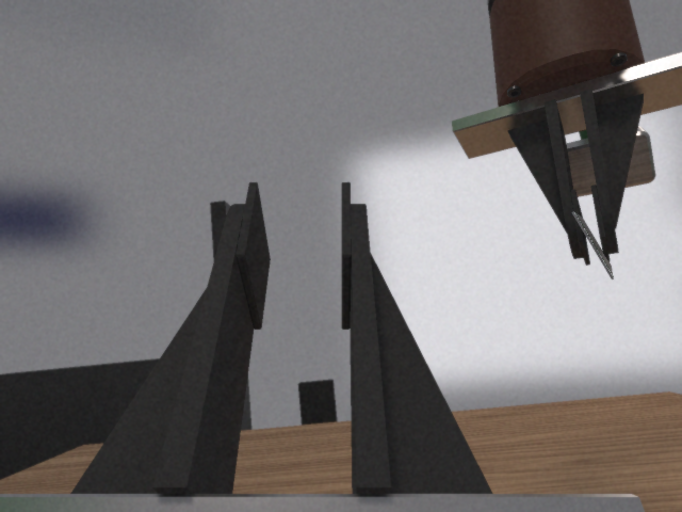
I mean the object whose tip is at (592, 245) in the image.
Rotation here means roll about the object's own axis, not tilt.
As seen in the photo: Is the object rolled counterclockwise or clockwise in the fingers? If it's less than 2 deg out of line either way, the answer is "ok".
Counterclockwise
